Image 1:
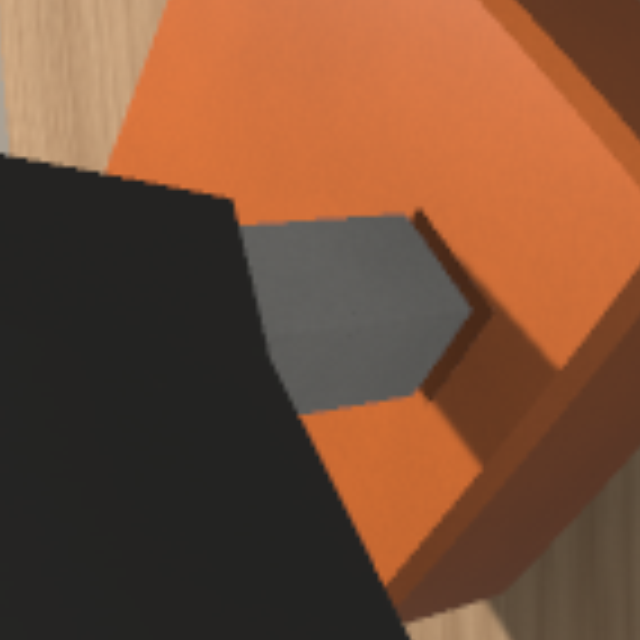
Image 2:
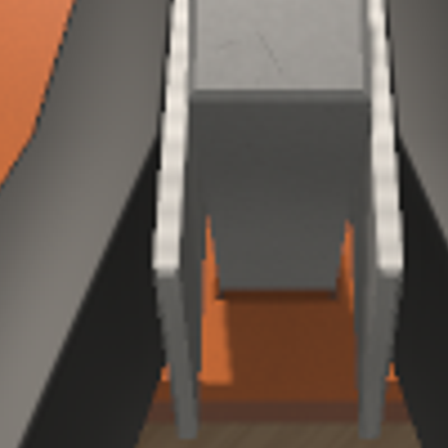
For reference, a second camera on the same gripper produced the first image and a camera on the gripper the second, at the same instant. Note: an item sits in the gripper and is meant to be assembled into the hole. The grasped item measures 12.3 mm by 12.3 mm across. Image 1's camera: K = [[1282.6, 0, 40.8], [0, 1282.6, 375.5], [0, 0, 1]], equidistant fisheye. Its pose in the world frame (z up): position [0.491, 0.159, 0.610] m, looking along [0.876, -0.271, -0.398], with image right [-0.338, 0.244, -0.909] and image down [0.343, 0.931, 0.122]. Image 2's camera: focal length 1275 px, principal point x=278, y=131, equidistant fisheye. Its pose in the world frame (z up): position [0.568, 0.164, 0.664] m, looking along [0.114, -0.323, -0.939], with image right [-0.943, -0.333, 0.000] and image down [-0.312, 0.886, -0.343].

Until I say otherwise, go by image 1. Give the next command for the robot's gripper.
It's lined up and straight, so guide it straight in.
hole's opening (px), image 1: x=424, y=307
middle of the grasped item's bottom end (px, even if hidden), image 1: x=414, y=304
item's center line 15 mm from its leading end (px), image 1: x=286, y=320
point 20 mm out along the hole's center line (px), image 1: x=250, y=328
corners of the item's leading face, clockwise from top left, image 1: x=410, y=222, x=470, y=309, x=417, y=386, x=363, y=301
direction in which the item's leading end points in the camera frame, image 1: [0.91, -0.12, 0.40]
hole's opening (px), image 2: x=276, y=240
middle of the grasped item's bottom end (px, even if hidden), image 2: x=277, y=235
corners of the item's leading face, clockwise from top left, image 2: x=227, y=187, x=327, y=187, x=328, y=284, x=226, y=284
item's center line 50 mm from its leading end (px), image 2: x=278, y=51
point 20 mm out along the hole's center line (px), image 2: x=276, y=185
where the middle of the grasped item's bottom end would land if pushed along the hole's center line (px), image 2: x=277, y=237
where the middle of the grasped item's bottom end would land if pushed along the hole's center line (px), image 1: x=422, y=303
